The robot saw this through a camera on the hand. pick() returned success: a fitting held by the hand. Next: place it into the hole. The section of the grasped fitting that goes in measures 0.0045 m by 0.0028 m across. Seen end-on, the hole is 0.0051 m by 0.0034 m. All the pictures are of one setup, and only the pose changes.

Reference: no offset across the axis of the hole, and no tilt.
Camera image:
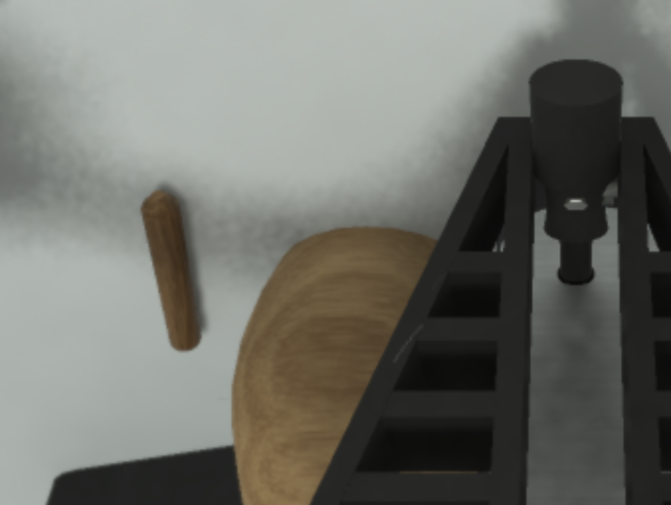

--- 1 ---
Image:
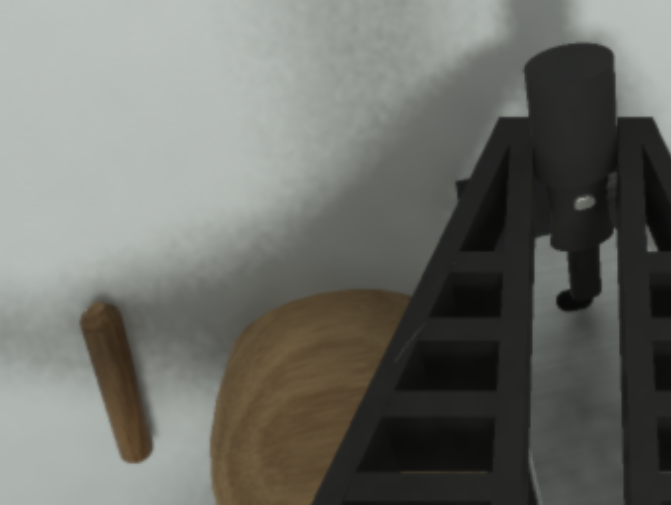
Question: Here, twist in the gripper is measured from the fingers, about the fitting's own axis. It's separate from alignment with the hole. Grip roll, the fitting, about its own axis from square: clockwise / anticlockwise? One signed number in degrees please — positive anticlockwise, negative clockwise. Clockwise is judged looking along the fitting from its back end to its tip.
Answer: 17
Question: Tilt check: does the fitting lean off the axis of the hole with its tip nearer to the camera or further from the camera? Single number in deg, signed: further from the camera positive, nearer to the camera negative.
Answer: -9
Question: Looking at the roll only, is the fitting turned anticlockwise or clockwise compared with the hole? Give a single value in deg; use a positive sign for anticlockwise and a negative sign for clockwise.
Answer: 4
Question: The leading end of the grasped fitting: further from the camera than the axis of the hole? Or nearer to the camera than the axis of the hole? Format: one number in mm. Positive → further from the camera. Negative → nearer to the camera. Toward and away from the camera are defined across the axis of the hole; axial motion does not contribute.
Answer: -0.5
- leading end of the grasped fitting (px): (586, 292)

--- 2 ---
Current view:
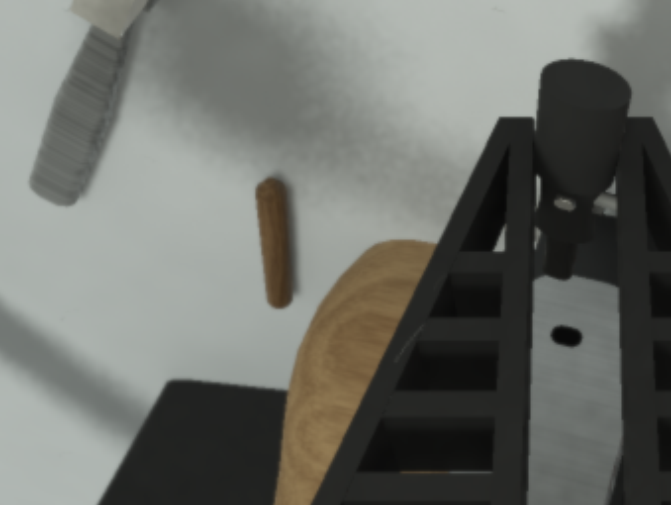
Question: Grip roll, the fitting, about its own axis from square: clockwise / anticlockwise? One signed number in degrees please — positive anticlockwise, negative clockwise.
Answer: -17
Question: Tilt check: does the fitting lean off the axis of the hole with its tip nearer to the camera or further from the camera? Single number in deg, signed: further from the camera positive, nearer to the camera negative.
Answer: 1
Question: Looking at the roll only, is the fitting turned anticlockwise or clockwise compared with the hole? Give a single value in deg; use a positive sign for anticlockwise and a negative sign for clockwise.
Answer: -1
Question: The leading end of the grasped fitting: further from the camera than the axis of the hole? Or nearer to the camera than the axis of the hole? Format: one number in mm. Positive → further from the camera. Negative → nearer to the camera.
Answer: -5.0
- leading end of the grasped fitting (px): (557, 271)

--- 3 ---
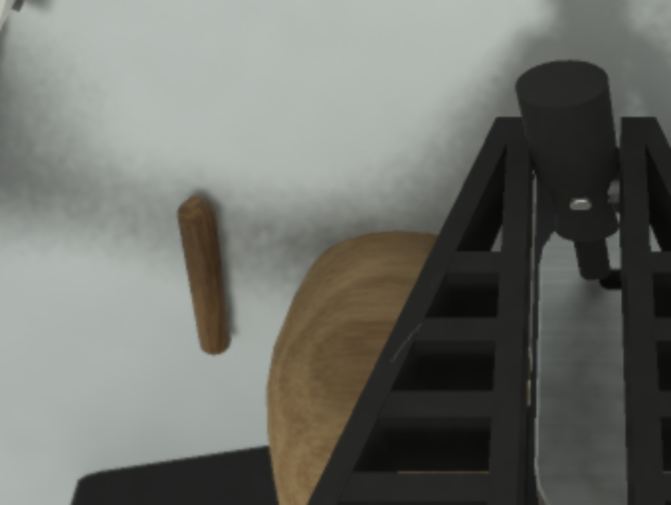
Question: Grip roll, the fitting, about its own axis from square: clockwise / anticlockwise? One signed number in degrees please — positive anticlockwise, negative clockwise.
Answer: 0
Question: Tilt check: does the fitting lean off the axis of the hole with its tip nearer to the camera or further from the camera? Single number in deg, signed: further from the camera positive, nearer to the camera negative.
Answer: 1
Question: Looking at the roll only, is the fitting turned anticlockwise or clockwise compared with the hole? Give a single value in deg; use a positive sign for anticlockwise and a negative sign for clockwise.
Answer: 0
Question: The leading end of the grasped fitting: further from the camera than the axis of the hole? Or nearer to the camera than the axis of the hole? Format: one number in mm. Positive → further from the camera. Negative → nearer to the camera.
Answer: -0.2
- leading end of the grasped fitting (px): (595, 271)

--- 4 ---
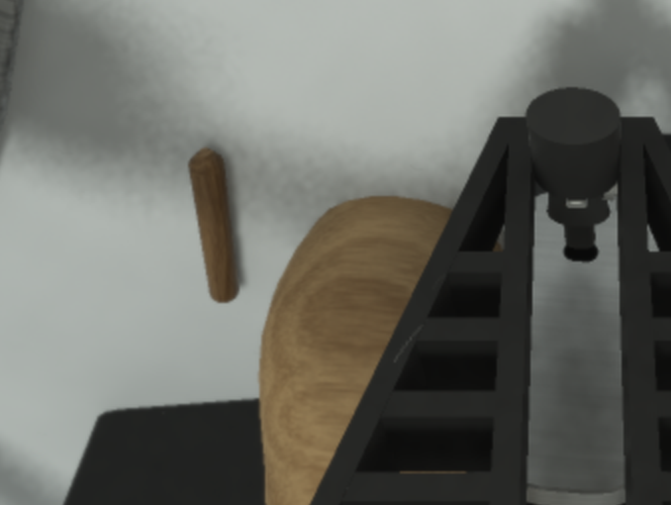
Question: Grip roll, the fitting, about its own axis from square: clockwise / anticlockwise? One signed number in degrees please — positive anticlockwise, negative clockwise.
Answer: -3
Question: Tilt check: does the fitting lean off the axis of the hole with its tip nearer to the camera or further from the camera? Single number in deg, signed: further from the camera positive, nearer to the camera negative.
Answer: 13
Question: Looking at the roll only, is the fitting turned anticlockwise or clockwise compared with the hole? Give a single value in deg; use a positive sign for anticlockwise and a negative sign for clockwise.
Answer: 2
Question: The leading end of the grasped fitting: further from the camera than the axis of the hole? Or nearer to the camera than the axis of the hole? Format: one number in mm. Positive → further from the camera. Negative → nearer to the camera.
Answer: -1.6
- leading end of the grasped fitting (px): (580, 239)

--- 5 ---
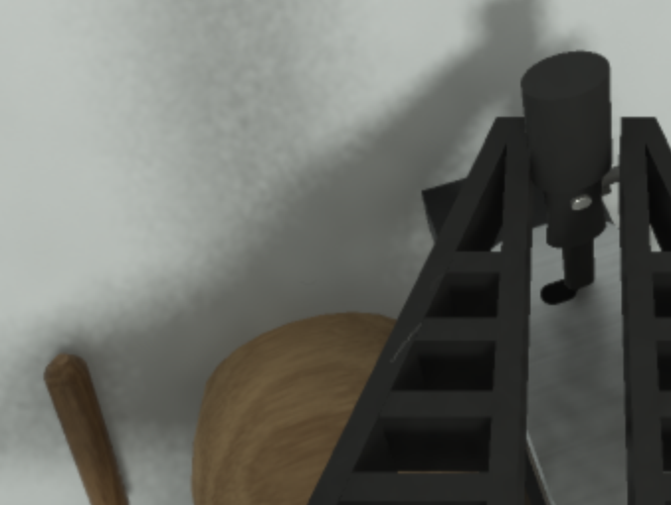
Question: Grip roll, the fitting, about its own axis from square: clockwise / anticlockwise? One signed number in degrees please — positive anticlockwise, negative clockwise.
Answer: 23
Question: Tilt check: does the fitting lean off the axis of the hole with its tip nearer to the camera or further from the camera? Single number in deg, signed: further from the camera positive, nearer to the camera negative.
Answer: -2
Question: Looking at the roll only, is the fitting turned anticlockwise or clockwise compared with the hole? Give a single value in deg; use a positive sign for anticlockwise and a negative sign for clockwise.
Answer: 3
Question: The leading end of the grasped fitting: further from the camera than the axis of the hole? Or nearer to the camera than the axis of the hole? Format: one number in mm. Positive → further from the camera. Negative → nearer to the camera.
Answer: 1.7
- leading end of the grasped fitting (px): (580, 280)

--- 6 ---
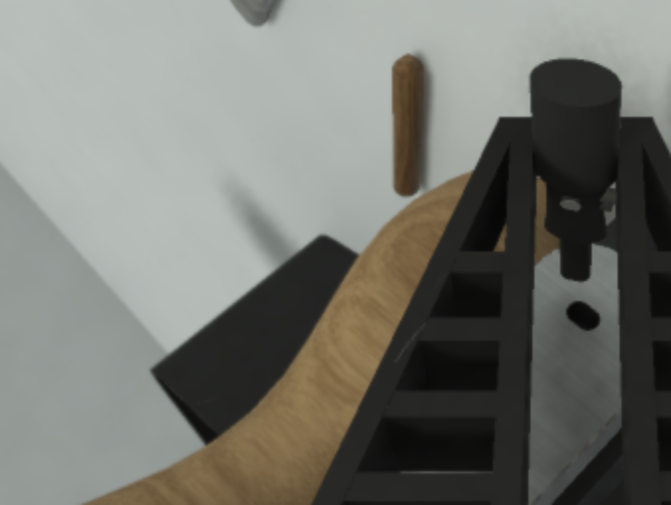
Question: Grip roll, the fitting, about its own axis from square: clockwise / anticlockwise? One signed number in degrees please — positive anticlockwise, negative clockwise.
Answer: -13
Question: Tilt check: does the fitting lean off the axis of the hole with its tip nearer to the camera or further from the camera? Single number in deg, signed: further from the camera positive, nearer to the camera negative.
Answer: 0
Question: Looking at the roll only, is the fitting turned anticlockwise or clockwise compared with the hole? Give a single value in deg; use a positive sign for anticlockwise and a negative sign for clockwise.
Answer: 29
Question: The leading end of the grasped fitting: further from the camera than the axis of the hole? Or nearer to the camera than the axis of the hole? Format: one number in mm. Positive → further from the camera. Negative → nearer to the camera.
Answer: 4.3
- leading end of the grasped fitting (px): (575, 273)

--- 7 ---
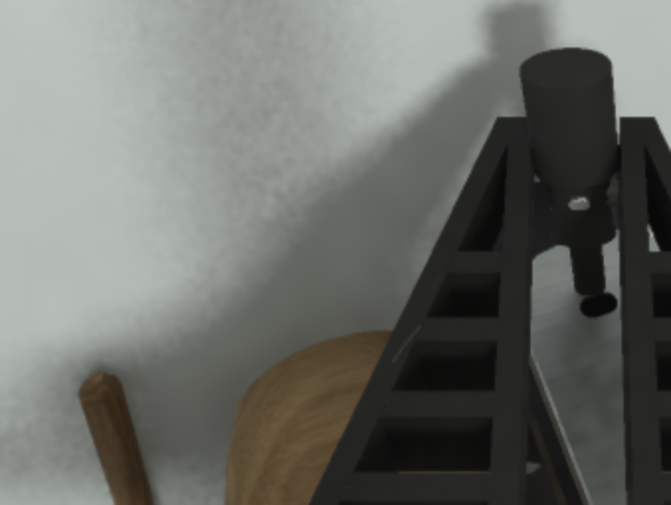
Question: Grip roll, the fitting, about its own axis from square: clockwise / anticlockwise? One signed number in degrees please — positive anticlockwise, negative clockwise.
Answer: 0
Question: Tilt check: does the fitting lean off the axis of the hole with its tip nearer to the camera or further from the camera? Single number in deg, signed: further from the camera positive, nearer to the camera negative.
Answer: -4
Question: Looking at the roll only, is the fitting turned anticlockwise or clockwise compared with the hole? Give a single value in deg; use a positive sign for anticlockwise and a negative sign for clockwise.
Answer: -20
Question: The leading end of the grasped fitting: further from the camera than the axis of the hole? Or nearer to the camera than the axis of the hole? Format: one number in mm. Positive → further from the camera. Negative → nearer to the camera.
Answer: 2.8
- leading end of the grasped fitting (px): (590, 287)
